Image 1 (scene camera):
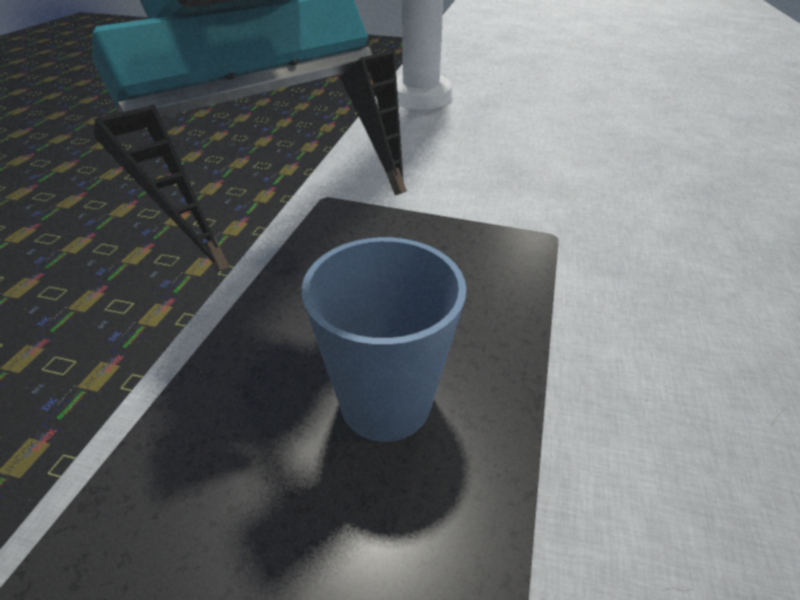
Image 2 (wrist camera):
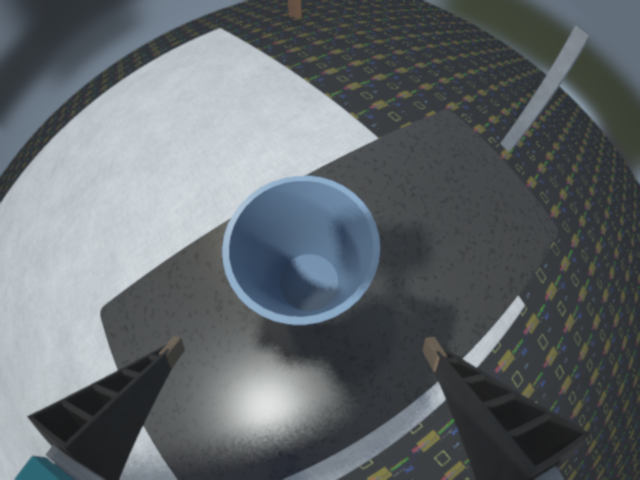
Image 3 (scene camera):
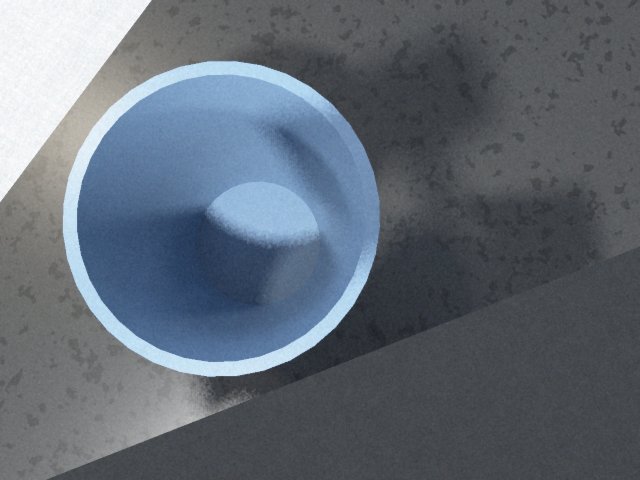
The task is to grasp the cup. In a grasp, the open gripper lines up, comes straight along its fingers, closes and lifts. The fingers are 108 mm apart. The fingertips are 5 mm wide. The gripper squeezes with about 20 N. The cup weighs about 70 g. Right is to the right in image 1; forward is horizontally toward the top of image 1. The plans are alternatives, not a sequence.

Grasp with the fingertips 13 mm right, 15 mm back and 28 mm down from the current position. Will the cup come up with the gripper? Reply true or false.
false

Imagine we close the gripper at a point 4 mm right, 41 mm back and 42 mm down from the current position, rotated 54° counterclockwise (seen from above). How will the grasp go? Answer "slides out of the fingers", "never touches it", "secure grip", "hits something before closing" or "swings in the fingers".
slides out of the fingers

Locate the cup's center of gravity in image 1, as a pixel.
[385, 353]

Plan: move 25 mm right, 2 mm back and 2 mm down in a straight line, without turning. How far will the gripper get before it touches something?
All the way

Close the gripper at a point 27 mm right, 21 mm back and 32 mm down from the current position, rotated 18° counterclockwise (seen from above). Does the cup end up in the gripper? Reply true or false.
true

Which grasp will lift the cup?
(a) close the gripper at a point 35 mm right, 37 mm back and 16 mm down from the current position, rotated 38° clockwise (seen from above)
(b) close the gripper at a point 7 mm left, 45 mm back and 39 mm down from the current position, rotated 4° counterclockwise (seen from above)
(a)

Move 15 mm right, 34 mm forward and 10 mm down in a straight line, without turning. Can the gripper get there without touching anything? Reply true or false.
true

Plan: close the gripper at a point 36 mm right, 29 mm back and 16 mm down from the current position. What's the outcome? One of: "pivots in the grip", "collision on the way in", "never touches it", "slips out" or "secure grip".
secure grip

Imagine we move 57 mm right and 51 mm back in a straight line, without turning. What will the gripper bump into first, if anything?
Nothing
